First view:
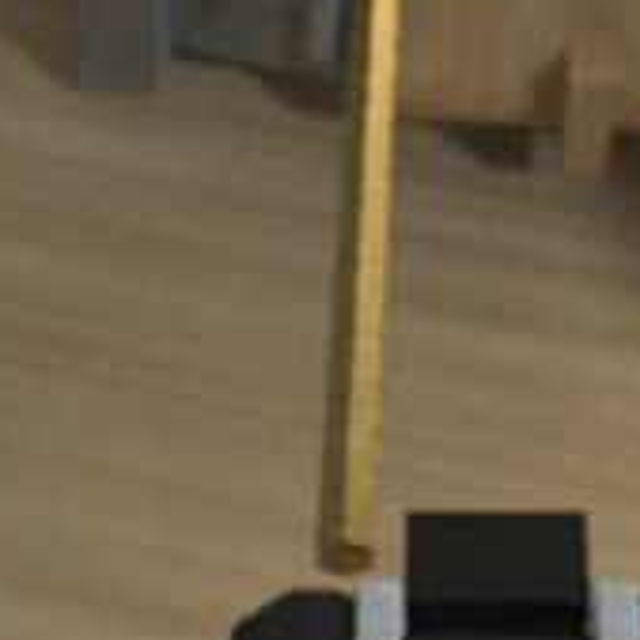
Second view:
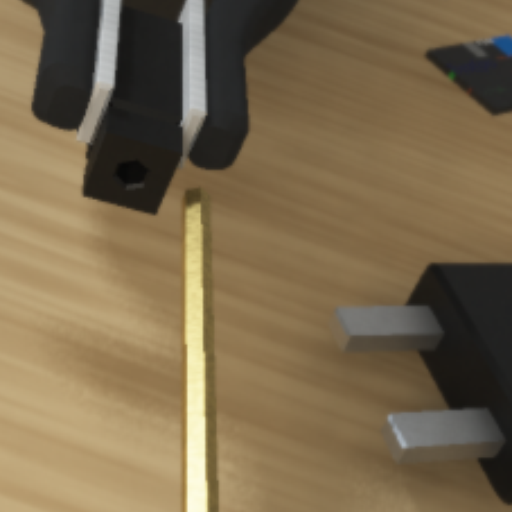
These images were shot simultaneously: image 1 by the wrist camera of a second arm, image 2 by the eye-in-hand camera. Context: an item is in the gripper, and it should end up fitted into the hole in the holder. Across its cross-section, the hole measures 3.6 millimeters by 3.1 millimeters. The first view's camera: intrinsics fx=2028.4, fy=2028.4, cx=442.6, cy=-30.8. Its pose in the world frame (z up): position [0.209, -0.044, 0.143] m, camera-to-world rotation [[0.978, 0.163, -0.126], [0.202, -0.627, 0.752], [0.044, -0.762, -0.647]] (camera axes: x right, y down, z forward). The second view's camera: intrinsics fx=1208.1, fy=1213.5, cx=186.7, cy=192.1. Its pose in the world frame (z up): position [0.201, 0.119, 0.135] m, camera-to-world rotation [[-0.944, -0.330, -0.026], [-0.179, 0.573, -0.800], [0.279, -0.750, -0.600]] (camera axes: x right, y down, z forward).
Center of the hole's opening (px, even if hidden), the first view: (495, 567)
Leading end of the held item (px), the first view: (343, 562)
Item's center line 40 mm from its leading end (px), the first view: (374, 28)
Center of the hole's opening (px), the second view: (131, 175)
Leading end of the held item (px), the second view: (196, 197)
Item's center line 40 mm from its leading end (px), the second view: (199, 497)
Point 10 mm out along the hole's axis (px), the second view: (128, 235)
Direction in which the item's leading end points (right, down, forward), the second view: [0.00, -0.63, 0.78]
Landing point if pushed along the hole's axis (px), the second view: (196, 194)
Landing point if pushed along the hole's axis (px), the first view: (343, 569)
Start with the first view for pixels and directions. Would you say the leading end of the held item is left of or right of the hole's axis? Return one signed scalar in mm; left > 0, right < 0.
7.5
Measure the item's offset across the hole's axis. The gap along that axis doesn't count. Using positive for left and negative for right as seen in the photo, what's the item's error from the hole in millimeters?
+7.5 mm
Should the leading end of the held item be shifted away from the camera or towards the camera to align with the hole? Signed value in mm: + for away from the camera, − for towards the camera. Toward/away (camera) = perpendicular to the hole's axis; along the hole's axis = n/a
-0.5
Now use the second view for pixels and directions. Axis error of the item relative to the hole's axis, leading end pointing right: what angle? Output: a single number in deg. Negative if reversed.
0
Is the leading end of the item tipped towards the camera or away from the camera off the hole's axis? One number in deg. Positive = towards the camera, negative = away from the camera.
0
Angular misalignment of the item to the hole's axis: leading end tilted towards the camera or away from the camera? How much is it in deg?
0 degrees
